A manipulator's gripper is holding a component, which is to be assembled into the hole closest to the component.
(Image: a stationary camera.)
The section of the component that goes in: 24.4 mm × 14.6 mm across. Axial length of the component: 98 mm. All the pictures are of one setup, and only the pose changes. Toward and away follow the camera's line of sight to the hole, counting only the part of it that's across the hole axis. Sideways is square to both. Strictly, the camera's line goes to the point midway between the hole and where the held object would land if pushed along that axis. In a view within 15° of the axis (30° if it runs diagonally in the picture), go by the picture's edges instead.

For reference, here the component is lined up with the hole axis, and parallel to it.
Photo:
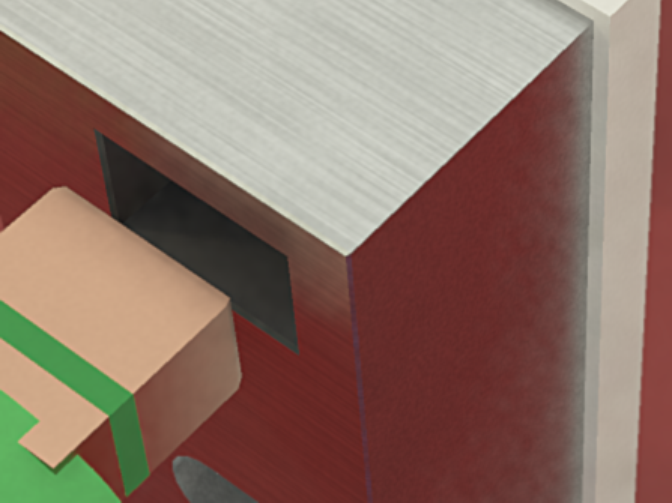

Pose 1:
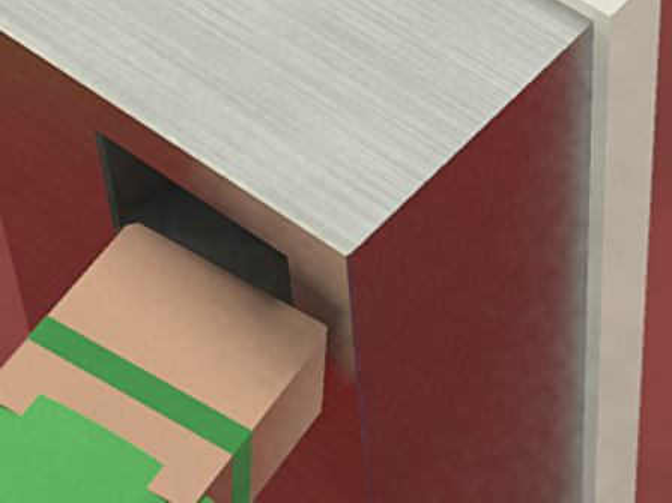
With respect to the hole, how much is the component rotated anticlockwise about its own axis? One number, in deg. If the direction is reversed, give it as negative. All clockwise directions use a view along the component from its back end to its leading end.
-6
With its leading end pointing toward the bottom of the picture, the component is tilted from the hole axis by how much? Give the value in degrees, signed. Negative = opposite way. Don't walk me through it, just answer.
-7
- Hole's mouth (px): (196, 242)
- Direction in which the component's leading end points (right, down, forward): [0.48, -0.64, 0.60]
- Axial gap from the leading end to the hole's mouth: 3.4 mm

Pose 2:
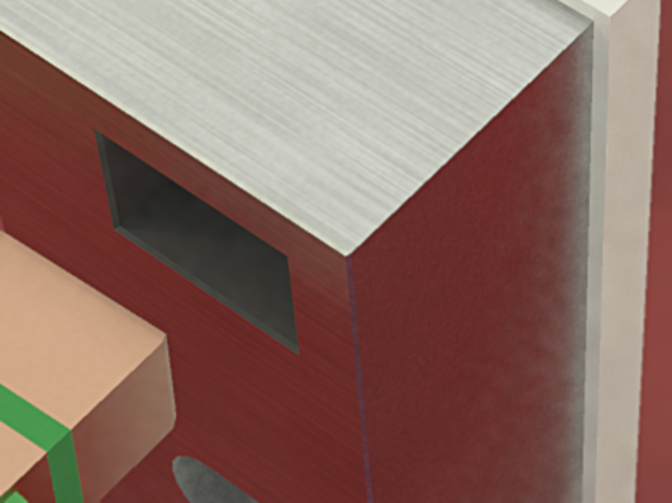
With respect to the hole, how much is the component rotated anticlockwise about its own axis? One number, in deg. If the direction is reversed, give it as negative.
0
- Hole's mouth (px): (196, 242)
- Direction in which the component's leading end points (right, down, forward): [0.57, -0.57, 0.59]
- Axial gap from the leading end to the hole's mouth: 13.7 mm

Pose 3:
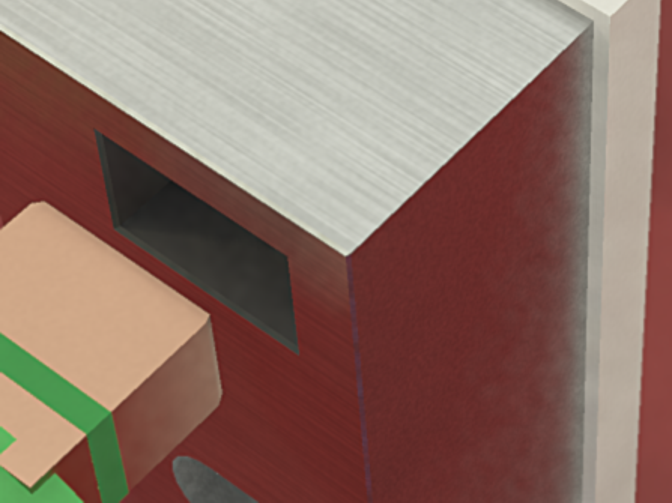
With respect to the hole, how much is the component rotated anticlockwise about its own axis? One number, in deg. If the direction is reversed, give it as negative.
0
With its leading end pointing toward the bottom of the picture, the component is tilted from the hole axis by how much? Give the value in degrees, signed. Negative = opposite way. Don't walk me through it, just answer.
0
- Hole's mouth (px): (196, 242)
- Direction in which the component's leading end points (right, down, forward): [0.61, -0.59, 0.53]
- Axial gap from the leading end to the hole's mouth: 9.7 mm

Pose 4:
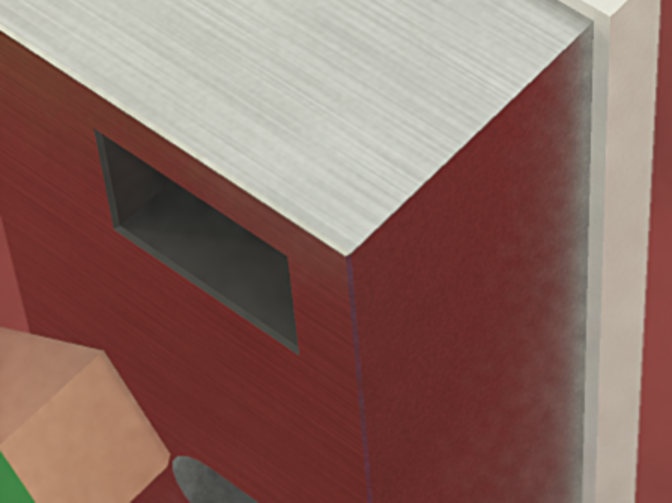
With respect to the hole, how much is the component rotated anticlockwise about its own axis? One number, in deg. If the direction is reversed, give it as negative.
32
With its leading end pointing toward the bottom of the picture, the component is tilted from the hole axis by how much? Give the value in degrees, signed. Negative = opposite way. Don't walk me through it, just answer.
0
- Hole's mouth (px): (196, 242)
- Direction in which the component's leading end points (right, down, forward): [0.61, -0.59, 0.53]
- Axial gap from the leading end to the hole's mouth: 19.0 mm

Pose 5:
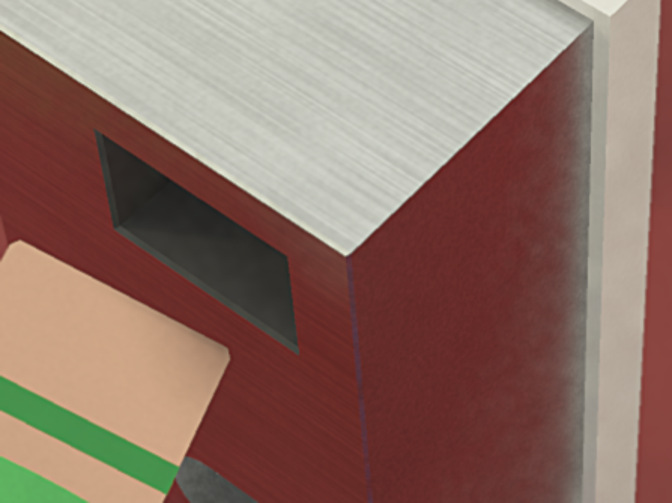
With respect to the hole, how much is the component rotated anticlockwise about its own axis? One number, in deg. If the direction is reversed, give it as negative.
-24
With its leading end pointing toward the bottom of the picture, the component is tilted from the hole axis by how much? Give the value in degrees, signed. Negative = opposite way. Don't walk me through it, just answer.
-18
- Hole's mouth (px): (196, 242)
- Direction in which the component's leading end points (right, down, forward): [0.28, -0.71, 0.65]
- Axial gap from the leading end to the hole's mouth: 15.1 mm

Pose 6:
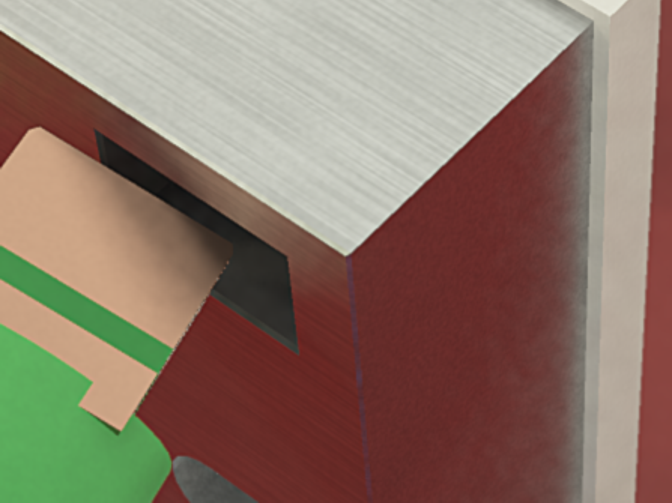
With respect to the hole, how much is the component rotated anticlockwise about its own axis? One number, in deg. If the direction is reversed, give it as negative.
-22
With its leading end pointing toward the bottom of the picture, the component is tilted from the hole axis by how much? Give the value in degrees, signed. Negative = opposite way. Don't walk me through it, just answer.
-12
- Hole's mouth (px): (196, 242)
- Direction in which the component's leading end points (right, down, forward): [0.36, -0.67, 0.65]
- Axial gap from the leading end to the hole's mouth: 3.9 mm

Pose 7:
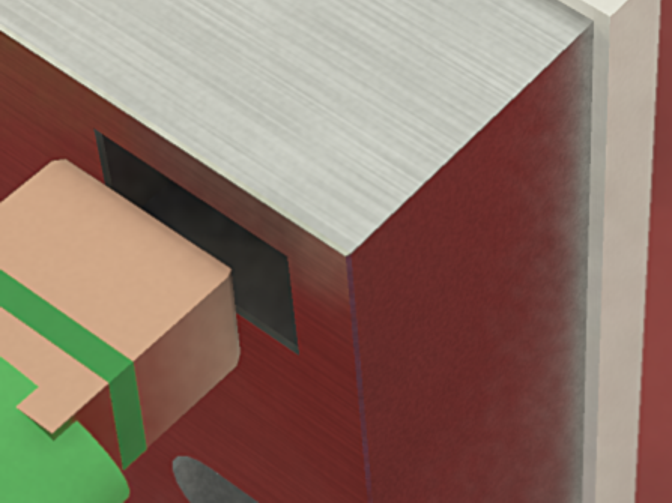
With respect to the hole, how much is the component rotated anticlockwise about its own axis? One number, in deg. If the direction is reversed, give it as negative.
1
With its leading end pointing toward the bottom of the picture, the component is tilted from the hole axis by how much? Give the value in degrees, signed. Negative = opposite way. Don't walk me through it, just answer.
1
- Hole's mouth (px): (196, 242)
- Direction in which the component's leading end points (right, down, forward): [0.61, -0.56, 0.56]
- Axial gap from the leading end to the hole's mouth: 5.9 mm
